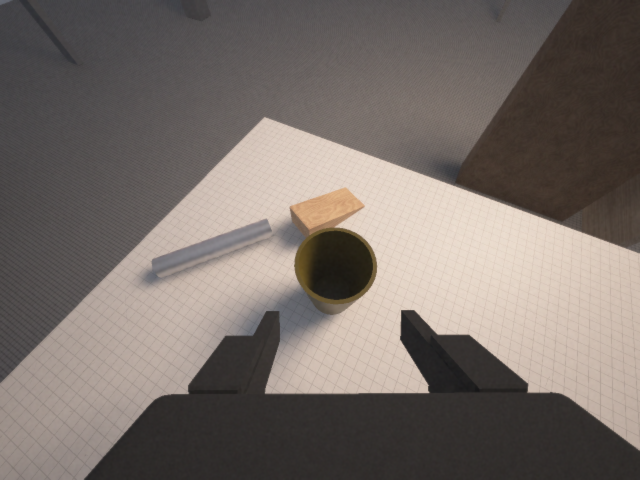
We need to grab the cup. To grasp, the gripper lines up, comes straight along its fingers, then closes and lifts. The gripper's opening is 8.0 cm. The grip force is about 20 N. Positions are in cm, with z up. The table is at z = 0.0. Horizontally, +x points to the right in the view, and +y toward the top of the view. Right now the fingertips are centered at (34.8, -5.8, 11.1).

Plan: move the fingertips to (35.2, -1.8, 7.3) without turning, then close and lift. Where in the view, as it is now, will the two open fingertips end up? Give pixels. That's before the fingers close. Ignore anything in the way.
(293, 284) and (384, 284)

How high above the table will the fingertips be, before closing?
7.3 cm

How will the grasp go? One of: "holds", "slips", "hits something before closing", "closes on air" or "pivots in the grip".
holds

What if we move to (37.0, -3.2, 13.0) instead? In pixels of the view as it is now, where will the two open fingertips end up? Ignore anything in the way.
(312, 278) and (435, 277)

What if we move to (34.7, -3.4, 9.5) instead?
(283, 295) and (387, 294)
